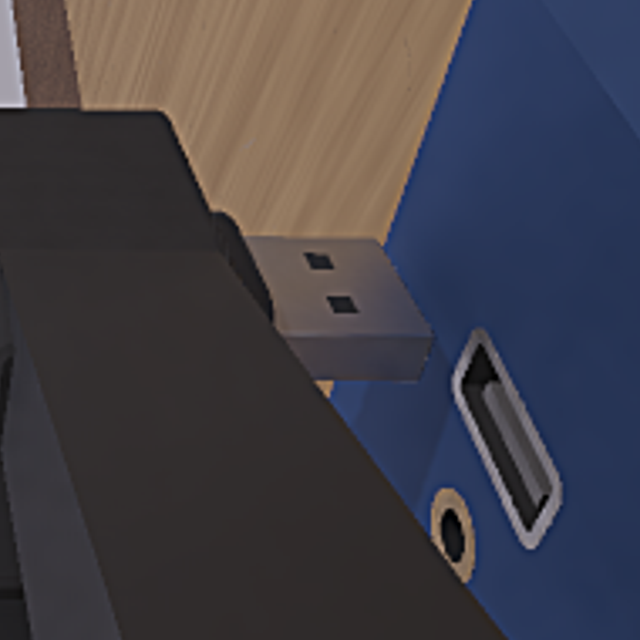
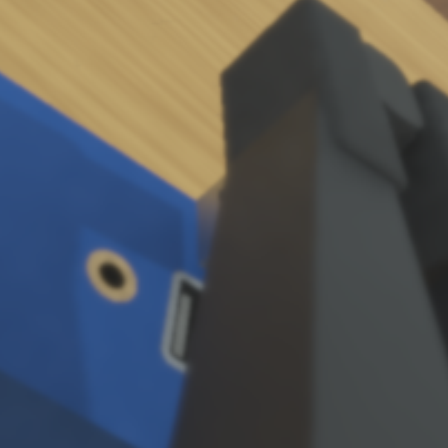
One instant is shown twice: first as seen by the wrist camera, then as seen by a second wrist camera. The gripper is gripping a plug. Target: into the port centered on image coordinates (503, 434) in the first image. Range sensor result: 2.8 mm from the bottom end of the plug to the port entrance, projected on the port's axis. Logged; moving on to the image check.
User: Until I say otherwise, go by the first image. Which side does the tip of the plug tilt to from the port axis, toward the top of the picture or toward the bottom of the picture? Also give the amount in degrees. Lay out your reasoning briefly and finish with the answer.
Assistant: Tip at (398, 307)
10 mm back along its center line: (266, 305)
If it were straight, that would be at (265, 310)
The difference has a component of 4.5 px toward the top of the picture
At about 13.38 px/mm, that's 4.5 / 13.38 = 0.3 mm
Its rear end leans asin(0.3 / 10) = 2° that way, so its tip points toward the bottom of the picture
Answer: down, 2 degrees
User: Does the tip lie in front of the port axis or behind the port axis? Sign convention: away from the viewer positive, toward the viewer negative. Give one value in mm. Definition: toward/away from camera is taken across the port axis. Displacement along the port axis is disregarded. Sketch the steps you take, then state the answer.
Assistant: The first image: tip at (398, 307), port at (503, 434)
The second image: tip at (209, 238), port at (191, 324)
Let g be the gap along the axis, d the offset away from the first image's camera, and s the offset downward in the first image
s ≈ -9.2 mm
In the first image it looks 6.1 mm out along the axis: 0.9 g + 0.43 d + 0.02 s = 6.1
In the second image it looks -6.8 mm across the axis (down is positive): -0.98 d - 0.19 s = -6.8
Solving: g = 2.8 mm, d = 8.7 mm
Answer: 8.7
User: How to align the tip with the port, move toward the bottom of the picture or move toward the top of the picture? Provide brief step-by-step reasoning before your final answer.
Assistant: Tip at (398, 307), port at (503, 434)
Gap along the axis ≈ 2.8 mm
Pushed straight in, it lands at (435, 306)
Its miss has a component of 129.9 px toward the top of the picture
Scale that way ≈ 14.13 px/mm
Offset = 129.9 / 14.13 = 9.2 mm
Answer: down
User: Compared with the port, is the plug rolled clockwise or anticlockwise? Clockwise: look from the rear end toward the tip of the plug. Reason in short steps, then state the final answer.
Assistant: Across its tip, its midline runs from (390, 330) to (406, 283)
Matched to the port, that would run from (389, 327) to (408, 286)
So it's rolled about 8° anticlockwise
Answer: anticlockwise
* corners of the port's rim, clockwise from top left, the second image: (180, 276), (212, 297), (204, 376), (168, 355)
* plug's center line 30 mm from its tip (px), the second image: (371, 99)
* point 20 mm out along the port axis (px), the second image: (297, 230)
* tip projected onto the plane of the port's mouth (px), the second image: (196, 250)
